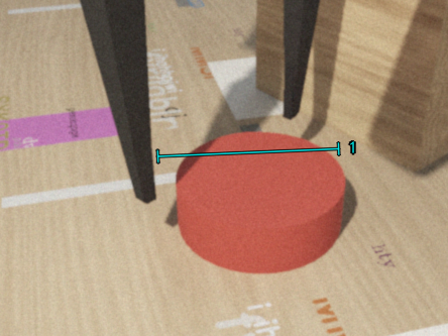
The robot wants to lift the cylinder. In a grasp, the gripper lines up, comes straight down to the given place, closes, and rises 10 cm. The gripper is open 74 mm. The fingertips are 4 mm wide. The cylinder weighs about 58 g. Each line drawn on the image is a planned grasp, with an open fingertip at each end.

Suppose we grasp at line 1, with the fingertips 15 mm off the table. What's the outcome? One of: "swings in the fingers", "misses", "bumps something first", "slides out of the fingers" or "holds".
slides out of the fingers
